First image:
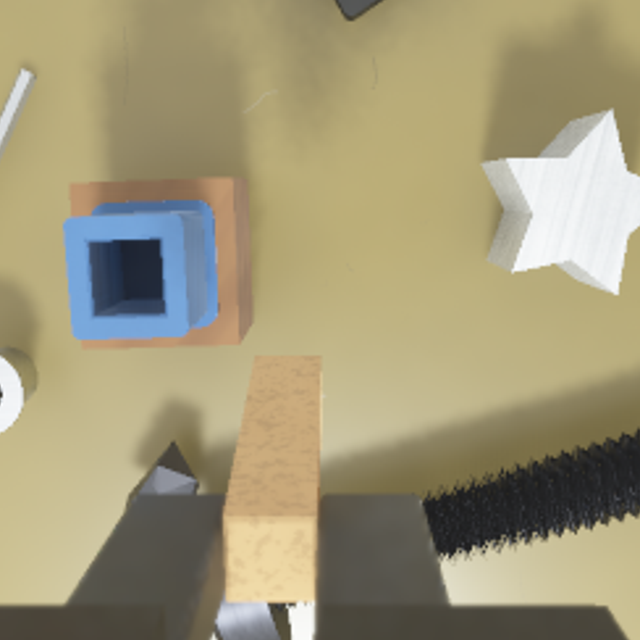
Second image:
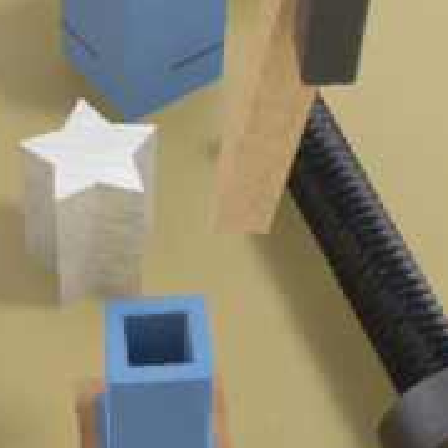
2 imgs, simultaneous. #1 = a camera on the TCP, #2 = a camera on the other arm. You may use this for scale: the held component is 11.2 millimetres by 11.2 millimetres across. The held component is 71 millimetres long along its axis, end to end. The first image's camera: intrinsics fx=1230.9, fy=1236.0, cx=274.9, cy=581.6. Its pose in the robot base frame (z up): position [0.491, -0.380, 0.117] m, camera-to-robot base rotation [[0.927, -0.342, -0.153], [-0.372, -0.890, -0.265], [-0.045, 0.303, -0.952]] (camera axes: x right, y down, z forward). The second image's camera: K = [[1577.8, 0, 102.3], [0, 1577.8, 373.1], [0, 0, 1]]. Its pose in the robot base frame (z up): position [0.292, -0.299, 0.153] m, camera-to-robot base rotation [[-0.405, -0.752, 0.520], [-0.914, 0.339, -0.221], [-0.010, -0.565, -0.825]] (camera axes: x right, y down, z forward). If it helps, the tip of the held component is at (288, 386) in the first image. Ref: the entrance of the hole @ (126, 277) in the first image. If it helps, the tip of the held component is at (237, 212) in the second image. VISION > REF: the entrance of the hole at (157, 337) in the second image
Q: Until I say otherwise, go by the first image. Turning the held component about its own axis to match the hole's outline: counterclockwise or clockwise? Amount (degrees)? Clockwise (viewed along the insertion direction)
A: counterclockwise, 1.2 deg
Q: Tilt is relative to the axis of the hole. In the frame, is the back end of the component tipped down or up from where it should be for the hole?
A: down
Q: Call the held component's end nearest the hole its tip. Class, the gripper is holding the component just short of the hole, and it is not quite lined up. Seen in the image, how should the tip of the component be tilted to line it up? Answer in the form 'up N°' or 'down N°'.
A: down 8.3°
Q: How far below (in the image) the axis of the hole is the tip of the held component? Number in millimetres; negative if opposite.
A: 17.8
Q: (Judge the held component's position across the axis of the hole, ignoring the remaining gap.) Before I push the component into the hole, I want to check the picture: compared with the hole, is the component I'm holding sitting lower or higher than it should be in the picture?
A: lower
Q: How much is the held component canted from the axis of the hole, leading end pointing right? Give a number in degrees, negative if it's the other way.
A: -0.3
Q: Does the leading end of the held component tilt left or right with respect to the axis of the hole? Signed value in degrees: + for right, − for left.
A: -0.3
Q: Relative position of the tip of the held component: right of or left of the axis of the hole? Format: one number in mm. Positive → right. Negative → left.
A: 28.0
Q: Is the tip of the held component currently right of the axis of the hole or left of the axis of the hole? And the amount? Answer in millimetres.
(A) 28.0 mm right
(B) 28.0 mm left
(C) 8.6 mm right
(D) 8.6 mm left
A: A
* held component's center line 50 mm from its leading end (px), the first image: (277, 495)
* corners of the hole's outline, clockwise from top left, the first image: (87, 241), (160, 238), (165, 314), (93, 316)
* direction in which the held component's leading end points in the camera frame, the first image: [0.04, -0.44, 0.90]
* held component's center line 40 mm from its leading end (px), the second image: (281, 70)
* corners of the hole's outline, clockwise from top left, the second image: (123, 314), (186, 310), (192, 362), (128, 366)
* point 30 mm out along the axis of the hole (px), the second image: (160, 240)
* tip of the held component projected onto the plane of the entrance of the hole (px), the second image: (236, 224)
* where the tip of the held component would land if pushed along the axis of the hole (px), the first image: (289, 383)
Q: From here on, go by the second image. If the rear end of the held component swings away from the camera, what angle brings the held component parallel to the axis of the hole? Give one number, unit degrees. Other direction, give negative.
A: -1.3
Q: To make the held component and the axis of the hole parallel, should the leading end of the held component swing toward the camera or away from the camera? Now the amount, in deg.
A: away, 1.3 deg
